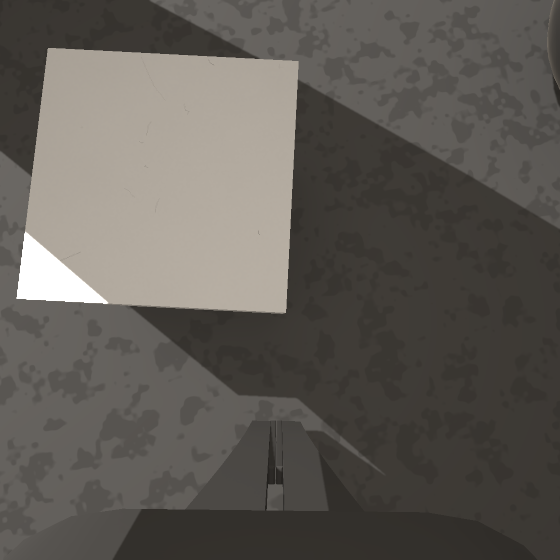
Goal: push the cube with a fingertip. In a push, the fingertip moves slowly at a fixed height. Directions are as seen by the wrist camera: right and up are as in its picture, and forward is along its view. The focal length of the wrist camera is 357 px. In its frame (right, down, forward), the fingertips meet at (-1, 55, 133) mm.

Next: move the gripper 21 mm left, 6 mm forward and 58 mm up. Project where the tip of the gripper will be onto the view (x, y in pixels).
(222, 272)

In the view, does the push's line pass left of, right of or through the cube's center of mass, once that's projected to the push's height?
Through it

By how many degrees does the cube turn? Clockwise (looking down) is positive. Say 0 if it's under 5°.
0

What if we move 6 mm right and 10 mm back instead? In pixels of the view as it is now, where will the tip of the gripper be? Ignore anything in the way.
(293, 438)

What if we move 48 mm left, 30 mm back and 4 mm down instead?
(109, 482)

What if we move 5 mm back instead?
(276, 432)
